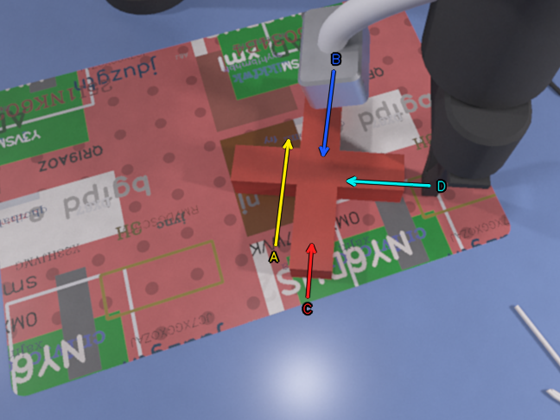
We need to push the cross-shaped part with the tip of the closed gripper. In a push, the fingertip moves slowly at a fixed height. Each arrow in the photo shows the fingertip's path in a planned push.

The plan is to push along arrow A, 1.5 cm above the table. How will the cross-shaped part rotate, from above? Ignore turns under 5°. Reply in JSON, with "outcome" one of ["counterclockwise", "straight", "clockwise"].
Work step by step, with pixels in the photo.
The push goes from (275, 245) to (288, 140).
In the photo, it goes mostly up.
The center of mass is at (318, 174).
The push's line passes left of the center of mass.
Pushing up, left of the center of mass, turns it clockwise.
Answer: {"outcome": "clockwise"}
